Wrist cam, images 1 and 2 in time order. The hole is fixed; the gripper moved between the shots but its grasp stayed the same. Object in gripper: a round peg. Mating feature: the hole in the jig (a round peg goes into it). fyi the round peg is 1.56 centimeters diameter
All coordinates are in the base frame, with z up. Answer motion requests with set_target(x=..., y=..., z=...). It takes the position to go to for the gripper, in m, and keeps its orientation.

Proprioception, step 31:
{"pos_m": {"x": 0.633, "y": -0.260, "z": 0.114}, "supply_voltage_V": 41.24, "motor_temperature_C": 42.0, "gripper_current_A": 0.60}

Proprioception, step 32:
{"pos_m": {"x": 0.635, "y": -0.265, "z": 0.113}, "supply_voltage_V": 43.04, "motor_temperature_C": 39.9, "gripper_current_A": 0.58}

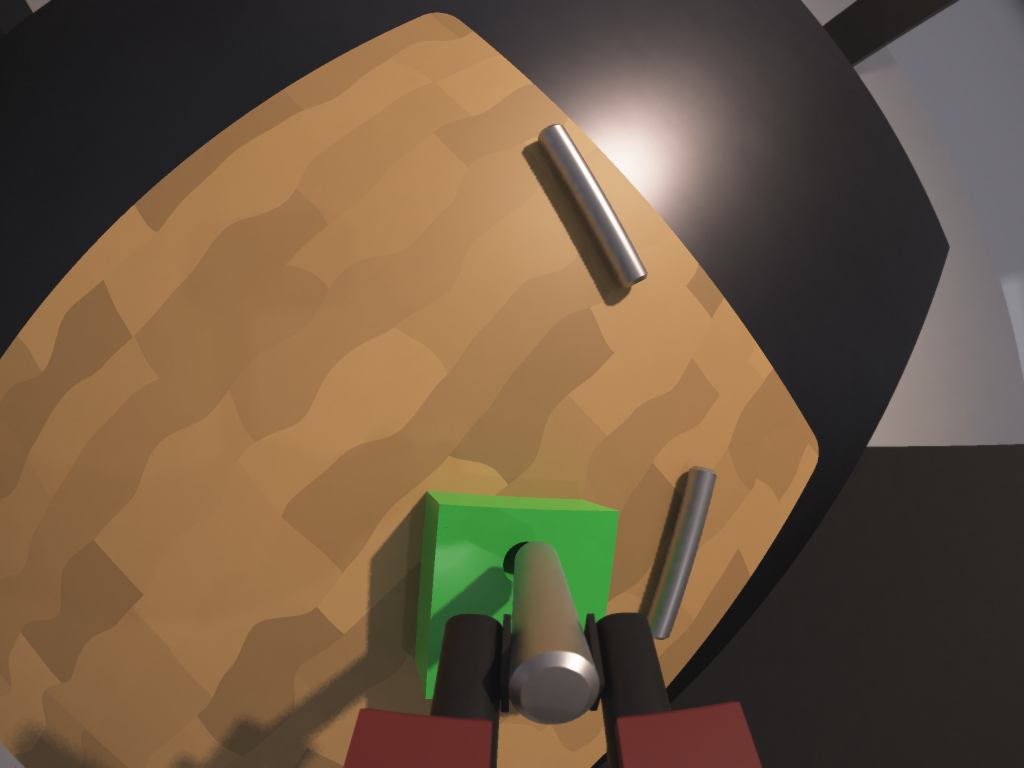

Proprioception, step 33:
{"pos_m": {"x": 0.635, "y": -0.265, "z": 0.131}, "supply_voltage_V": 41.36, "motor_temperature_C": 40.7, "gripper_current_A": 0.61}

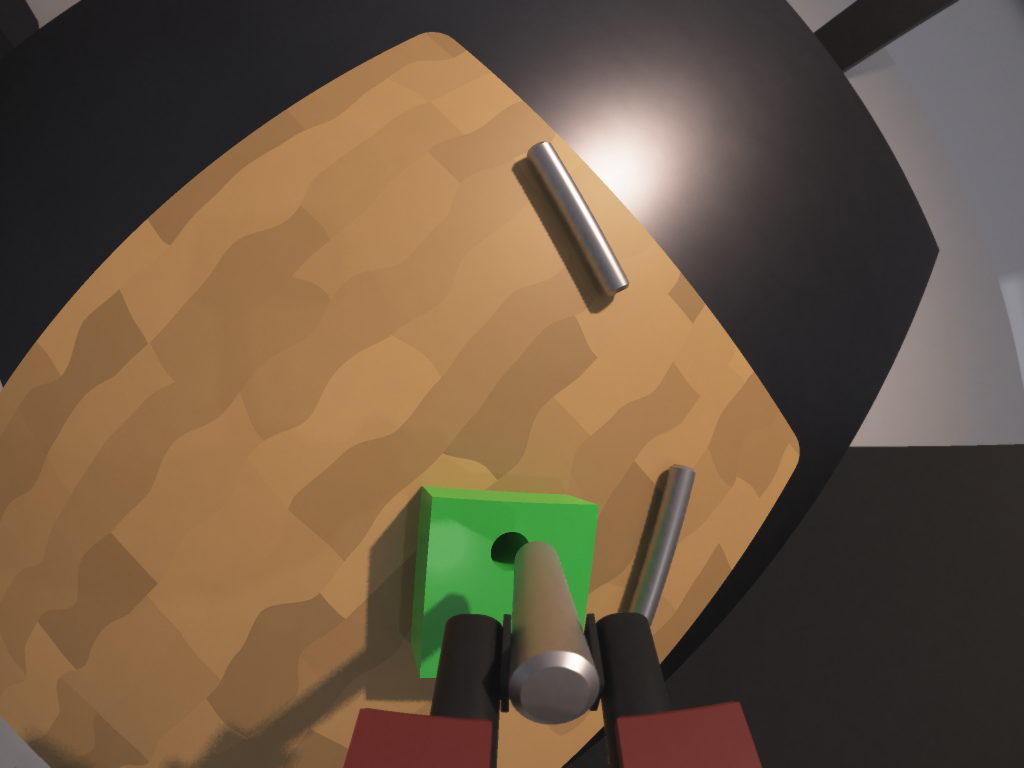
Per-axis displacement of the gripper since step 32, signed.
{"x": 0.000, "y": 0.000, "z": 0.018}
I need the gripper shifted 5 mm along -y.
set_target(x=0.635, y=-0.270, z=0.131)
